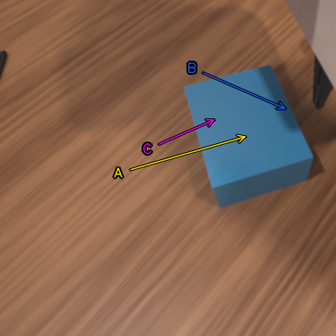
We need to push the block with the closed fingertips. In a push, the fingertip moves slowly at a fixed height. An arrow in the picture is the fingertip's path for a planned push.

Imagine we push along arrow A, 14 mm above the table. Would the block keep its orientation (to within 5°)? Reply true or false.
true
